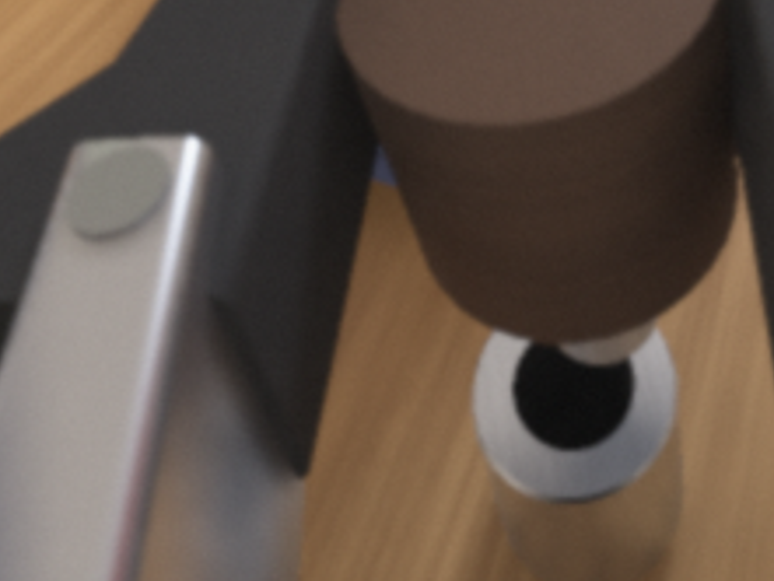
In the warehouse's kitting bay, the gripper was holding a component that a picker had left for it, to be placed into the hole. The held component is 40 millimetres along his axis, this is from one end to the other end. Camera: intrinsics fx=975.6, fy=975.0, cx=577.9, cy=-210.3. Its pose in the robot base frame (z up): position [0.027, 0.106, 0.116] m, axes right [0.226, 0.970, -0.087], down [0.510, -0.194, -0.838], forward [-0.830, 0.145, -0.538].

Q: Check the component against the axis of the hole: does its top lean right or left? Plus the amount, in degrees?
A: left, 2.7°

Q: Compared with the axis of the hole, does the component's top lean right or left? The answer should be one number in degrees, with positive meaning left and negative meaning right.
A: 2.7

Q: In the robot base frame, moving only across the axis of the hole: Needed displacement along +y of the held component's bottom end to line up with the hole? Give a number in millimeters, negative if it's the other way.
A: -3.7

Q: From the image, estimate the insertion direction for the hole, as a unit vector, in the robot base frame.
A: [0.00, 0.00, -1.00]

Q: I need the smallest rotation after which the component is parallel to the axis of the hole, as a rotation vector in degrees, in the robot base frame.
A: [-3, 1, 0]
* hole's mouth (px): [573, 382]
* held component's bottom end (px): [603, 306]
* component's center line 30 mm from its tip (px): [551, 71]
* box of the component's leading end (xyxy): [548, 254, 658, 363]
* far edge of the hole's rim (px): [565, 322]
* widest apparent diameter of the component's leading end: 113 px
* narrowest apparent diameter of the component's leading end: 107 px
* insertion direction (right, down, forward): [0.09, 0.84, 0.54]
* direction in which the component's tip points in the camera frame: [0.13, 0.83, 0.54]
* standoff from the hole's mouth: 12.0 mm
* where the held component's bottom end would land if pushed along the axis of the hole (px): [612, 377]
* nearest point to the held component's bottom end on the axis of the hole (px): [561, 312]
